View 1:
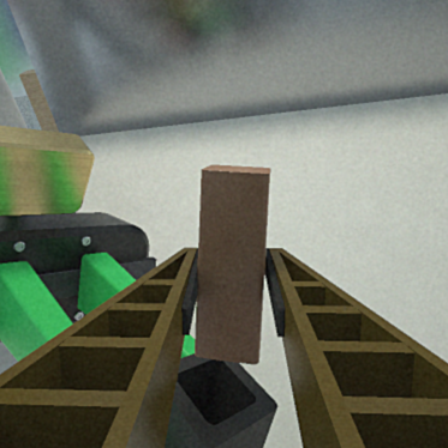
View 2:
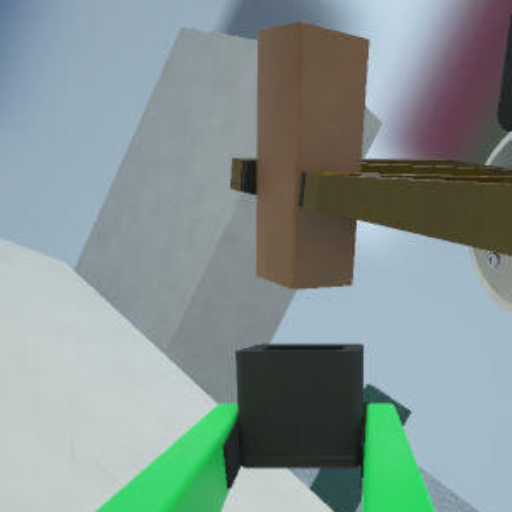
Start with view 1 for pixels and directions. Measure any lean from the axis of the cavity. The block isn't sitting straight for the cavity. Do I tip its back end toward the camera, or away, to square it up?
Toward

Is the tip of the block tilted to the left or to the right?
The tip is tilted to the right.

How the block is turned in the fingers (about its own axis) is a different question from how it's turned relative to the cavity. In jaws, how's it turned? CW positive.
+7°

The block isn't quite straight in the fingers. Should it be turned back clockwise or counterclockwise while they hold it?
It should be turned back counterclockwise, 7 degrees.

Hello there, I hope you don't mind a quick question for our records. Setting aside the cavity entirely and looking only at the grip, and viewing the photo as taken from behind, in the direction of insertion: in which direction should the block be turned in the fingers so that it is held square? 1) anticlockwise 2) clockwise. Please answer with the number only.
1
